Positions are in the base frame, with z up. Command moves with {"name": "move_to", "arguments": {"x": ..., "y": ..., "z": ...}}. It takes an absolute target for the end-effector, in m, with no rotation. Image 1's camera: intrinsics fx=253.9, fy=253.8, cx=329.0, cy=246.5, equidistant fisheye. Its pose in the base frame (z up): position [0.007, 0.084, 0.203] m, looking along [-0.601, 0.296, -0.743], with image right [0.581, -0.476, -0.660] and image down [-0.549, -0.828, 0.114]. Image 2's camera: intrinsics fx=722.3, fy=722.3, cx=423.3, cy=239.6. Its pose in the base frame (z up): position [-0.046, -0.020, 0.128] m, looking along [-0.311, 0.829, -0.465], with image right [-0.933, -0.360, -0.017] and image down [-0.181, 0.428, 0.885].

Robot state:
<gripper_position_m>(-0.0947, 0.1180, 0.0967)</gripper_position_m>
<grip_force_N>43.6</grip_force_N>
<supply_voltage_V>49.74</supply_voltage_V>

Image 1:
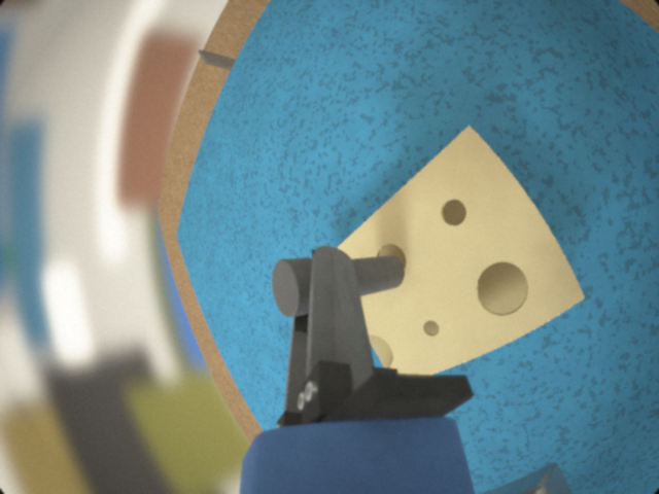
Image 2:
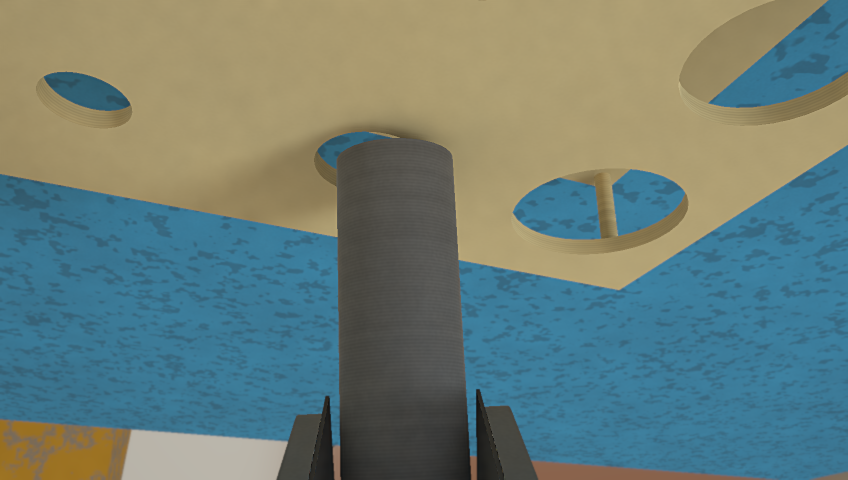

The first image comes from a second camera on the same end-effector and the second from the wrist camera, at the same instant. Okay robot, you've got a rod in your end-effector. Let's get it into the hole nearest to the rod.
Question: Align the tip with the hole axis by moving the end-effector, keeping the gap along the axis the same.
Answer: {"name": "move_to", "arguments": {"x": -0.0916, "y": 0.1253, "z": 0.0967}}
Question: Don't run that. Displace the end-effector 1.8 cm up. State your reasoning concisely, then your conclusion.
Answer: Now at (-0.0947, 0.1180, 0.0967)
Move by (0.0000, 0.0000, 0.0180)
x: -0.0947 + 0.0000 = -0.0947
y: 0.1180 + 0.0000 = 0.1180
z: 0.0967 + 0.0180 = 0.1147
Answer: {"name": "move_to", "arguments": {"x": -0.0947, "y": 0.1180, "z": 0.1147}}
